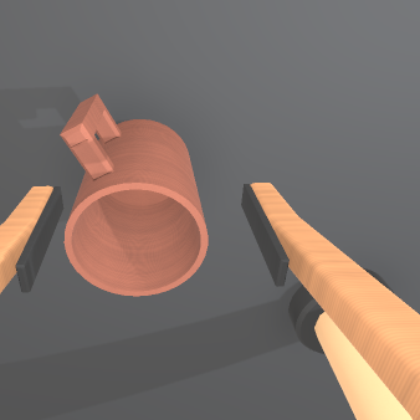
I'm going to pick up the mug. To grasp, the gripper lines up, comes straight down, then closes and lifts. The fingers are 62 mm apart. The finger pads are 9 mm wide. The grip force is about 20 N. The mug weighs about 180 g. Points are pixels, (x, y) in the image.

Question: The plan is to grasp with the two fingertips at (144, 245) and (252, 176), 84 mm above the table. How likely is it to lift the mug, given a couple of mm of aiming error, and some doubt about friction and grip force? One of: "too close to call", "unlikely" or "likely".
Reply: too close to call
